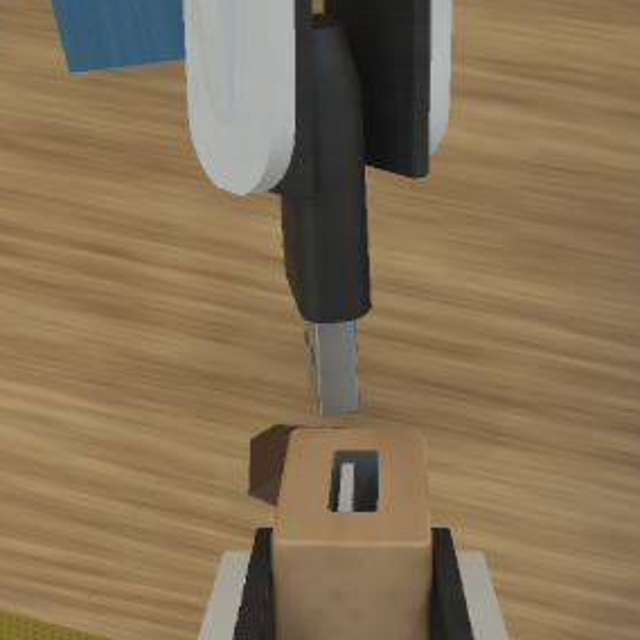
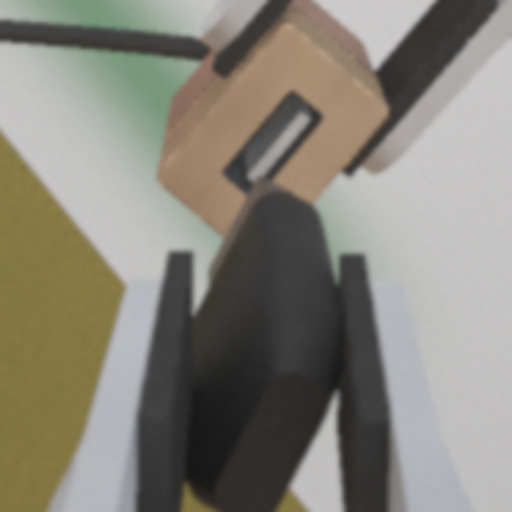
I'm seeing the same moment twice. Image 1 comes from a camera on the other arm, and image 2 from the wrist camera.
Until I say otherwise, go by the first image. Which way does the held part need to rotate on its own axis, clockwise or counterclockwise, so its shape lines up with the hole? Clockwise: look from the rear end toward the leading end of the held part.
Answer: Clockwise
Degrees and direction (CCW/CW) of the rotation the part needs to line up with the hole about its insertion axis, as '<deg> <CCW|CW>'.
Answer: 12 CW
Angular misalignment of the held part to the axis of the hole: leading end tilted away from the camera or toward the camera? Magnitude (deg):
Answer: 0°
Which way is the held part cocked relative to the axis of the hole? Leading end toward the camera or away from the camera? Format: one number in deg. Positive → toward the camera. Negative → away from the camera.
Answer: 0
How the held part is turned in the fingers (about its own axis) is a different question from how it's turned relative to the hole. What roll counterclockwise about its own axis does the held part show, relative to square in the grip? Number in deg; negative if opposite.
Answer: -27
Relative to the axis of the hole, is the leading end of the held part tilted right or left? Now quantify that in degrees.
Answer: Right, 2°
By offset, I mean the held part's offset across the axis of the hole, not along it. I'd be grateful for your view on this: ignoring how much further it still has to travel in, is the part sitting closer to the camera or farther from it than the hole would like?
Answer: farther
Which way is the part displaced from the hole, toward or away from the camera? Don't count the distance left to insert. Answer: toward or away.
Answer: away
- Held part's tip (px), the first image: (331, 391)
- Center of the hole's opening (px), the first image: (354, 479)
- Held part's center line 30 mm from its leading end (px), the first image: (317, 138)
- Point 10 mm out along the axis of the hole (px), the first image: (354, 394)
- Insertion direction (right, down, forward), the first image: [0.01, 0.99, 0.17]
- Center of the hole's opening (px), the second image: (272, 144)
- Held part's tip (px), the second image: (250, 231)
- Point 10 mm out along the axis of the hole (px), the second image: (274, 173)
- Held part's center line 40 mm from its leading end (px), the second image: (270, 428)
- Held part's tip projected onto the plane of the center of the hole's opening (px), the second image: (250, 209)
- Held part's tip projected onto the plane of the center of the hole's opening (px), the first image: (332, 445)
